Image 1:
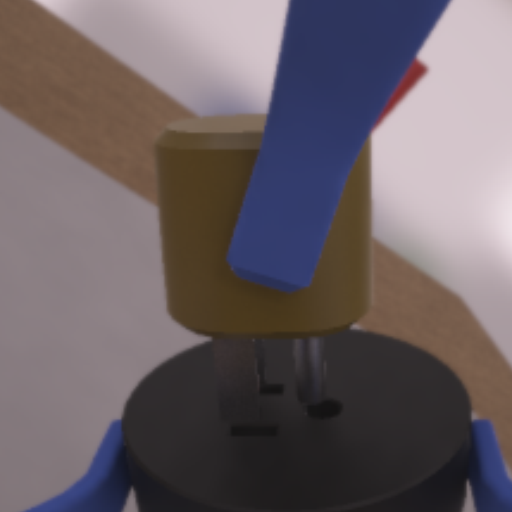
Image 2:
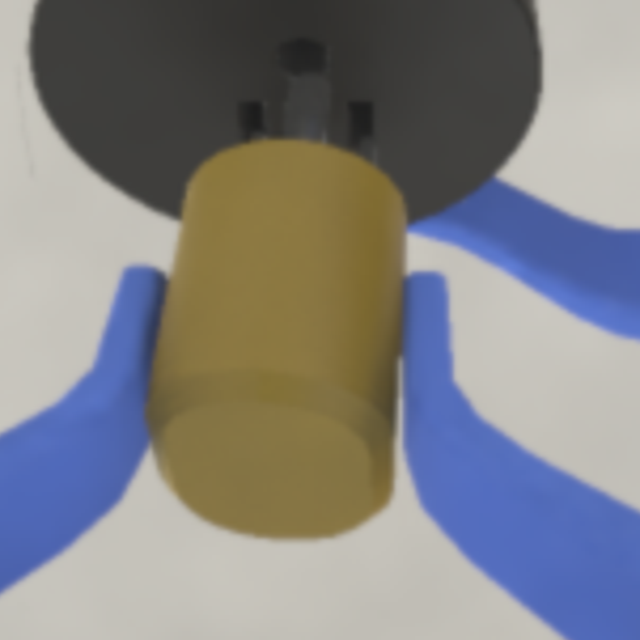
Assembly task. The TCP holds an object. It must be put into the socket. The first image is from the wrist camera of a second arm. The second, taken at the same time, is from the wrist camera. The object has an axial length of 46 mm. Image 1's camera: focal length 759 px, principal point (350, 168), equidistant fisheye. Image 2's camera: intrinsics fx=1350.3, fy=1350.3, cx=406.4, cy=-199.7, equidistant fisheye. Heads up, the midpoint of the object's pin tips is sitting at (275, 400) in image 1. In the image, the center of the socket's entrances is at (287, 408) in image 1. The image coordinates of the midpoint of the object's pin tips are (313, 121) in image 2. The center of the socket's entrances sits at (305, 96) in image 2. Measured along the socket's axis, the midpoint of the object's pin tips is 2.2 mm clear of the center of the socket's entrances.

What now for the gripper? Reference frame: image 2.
Swing the object's tail end 3° to the right, pivoting on its tip. Shift the object 1 mm to the left and 2 mm nearer to the camera. Then push it straight in.

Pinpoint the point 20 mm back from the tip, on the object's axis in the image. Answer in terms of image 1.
(268, 289)

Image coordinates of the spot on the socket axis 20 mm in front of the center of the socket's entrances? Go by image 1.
(280, 301)

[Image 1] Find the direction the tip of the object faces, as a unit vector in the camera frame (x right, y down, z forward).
[0.02, 0.98, 0.20]

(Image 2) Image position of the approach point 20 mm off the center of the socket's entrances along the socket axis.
(296, 232)

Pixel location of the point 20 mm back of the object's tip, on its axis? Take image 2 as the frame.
(296, 258)

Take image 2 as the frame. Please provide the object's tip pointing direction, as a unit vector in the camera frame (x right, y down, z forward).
[0.04, -0.55, 0.83]

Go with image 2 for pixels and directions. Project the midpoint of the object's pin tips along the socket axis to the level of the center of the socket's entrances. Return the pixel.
(313, 107)

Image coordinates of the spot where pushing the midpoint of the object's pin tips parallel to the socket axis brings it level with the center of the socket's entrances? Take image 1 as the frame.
(276, 411)
